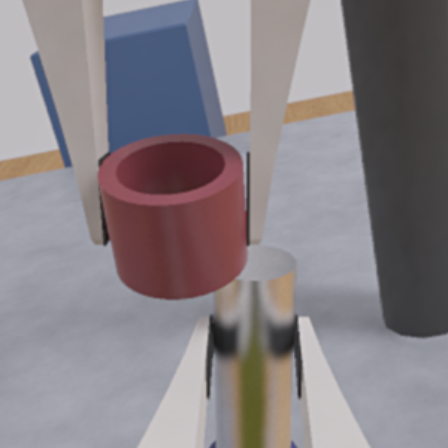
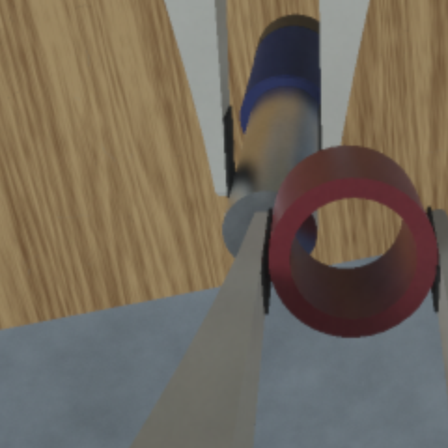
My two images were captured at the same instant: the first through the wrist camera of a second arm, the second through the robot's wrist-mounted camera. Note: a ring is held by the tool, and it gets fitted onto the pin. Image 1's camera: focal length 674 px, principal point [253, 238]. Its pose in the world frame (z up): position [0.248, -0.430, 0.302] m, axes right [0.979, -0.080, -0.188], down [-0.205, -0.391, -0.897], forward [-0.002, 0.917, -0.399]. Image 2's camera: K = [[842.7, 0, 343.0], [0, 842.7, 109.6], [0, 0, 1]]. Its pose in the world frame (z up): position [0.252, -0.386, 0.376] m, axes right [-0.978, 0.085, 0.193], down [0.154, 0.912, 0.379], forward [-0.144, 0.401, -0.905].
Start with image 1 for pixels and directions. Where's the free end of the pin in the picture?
[254, 261]
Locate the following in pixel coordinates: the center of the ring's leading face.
[182, 258]
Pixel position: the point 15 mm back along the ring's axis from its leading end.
[174, 192]
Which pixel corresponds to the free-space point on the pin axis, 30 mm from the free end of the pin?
[254, 117]
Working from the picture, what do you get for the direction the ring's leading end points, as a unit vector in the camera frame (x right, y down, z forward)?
[0.04, 0.82, 0.58]
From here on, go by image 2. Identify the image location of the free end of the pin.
[269, 232]
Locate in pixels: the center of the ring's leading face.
[347, 216]
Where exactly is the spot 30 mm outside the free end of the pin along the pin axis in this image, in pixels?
[254, 339]
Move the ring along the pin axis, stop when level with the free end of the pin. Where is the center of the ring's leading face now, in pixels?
[346, 206]
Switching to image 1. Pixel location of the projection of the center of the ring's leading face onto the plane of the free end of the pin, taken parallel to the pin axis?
[183, 273]
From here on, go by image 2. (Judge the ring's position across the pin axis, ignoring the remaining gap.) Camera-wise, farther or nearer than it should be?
Nearer
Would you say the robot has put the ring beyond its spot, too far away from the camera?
No
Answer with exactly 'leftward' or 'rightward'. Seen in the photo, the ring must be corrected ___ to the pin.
leftward
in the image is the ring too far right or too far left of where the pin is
too far right
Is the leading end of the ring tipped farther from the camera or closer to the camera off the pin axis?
farther
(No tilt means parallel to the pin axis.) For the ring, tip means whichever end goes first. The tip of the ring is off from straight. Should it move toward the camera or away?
toward
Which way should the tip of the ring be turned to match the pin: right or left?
Right
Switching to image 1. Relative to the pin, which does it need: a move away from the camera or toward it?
away
